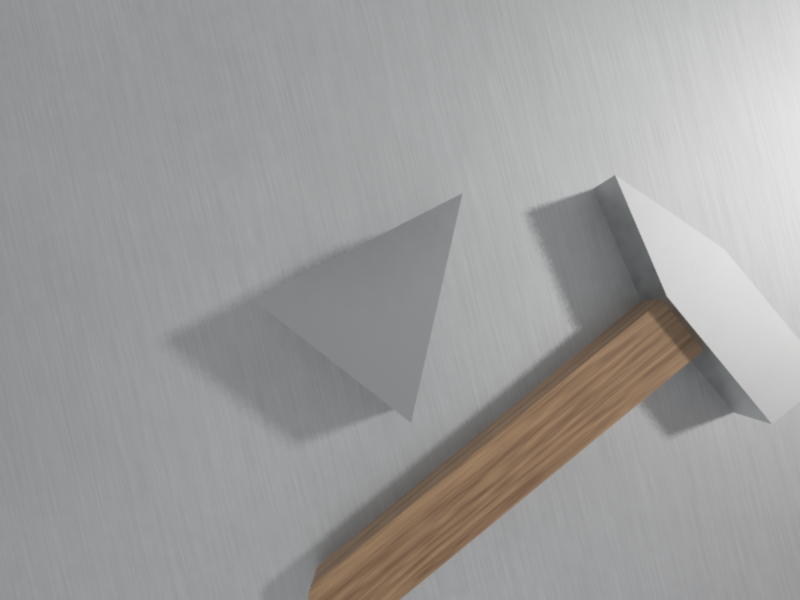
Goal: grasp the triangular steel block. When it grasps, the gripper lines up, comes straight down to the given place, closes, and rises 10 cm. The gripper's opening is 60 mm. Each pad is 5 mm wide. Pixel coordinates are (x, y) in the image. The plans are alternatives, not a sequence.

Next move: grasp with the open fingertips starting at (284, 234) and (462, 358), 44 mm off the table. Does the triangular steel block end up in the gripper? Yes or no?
No

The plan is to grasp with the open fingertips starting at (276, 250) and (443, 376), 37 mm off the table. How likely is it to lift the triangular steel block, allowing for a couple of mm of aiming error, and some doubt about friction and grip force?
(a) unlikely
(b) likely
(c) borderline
c
